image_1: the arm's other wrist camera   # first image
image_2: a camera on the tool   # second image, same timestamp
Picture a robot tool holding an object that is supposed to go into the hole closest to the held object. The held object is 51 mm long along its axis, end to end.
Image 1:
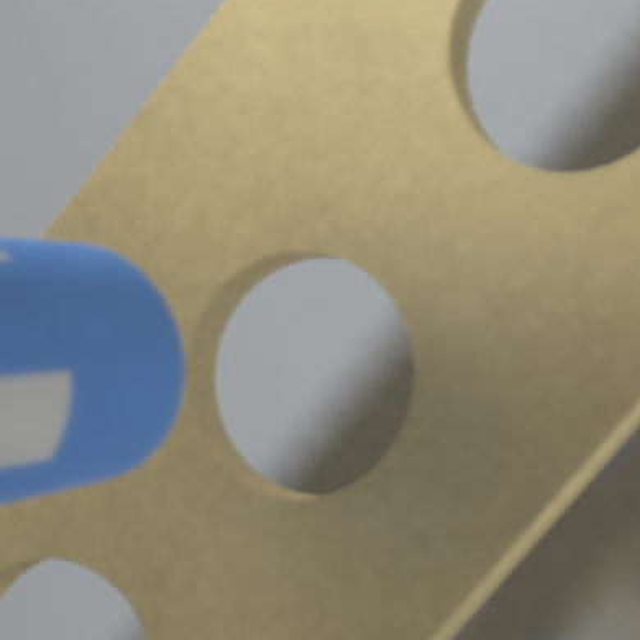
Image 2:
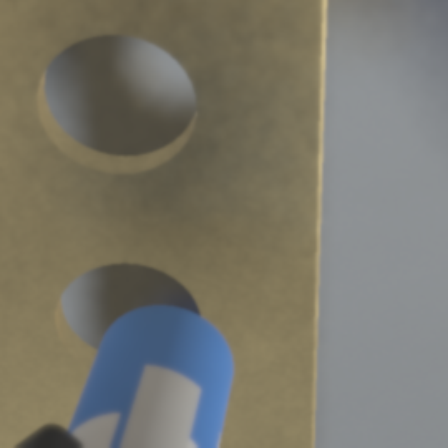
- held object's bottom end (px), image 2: [166, 361]
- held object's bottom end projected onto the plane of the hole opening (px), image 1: [196, 372]
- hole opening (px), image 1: [297, 374]
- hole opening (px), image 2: [128, 323]
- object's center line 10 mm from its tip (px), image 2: [147, 427]
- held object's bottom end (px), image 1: [80, 363]
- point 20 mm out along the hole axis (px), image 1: [97, 356]
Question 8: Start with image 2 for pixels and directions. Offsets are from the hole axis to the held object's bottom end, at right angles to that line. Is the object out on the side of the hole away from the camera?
No
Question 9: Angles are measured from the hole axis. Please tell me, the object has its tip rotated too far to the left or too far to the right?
Too far to the right.
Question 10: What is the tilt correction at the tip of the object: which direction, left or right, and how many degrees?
Left, 5.1°
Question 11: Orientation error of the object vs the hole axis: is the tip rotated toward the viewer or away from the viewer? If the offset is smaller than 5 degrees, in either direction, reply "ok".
ok
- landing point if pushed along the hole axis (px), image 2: [177, 289]
